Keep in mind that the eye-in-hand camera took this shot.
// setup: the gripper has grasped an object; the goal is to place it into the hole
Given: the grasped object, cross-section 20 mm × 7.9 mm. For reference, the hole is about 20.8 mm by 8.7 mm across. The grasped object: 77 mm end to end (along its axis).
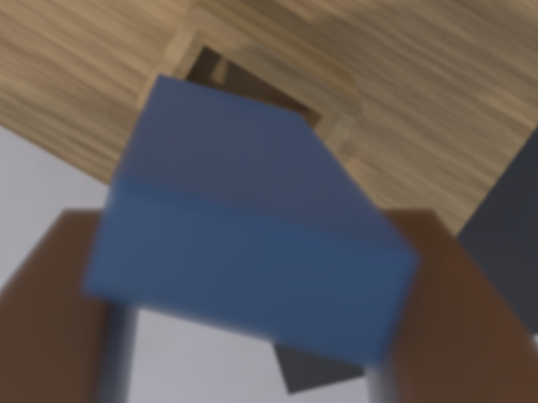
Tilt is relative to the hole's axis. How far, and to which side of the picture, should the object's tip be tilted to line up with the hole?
4.8° to the right

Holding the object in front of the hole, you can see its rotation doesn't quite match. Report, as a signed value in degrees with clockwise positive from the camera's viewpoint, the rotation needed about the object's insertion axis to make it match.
+14.6 degrees

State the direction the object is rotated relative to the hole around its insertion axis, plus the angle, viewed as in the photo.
counterclockwise, 14.6°

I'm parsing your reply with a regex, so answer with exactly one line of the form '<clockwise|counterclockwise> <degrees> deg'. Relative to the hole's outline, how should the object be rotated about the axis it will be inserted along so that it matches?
clockwise 14.6 deg

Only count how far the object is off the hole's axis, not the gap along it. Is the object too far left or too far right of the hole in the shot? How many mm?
Left, 3.5 mm

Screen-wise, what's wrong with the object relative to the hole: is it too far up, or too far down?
It's too far up on the screen.

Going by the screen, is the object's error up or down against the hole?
The error is up on the screen.

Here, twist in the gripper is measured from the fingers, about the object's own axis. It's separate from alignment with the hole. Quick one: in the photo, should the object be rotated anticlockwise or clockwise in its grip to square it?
It should be rotated anticlockwise in its grip.

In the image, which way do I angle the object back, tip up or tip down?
Tip up
